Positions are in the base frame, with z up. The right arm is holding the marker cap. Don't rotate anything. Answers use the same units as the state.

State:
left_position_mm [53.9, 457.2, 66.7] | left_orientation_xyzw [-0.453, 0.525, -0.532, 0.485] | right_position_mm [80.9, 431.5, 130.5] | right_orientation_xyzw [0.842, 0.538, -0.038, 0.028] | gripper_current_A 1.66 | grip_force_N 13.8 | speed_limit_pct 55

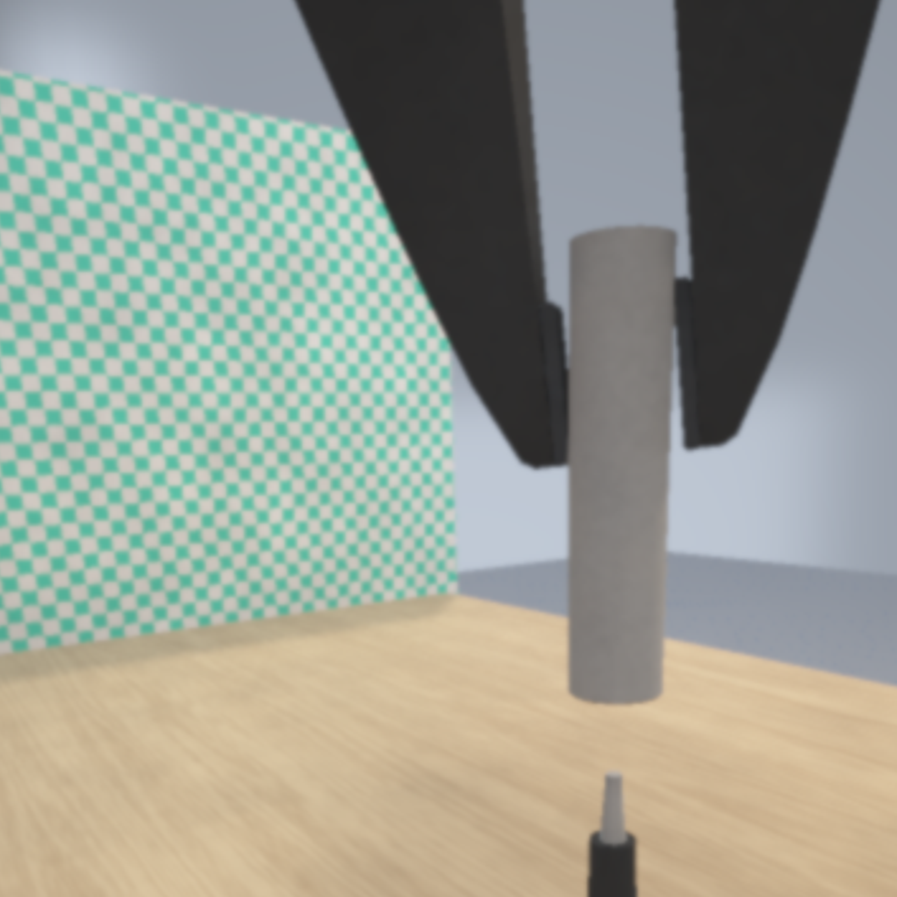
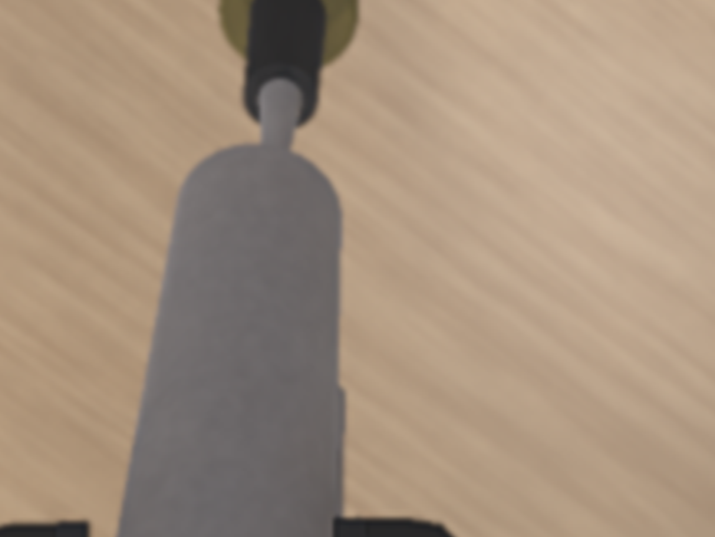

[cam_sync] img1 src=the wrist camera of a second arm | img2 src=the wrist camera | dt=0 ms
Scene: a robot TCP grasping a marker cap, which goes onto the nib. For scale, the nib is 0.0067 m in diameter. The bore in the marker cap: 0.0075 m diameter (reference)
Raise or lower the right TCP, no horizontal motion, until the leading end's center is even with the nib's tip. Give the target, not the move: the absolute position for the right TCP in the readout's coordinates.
[80.9, 431.5, 119.0]
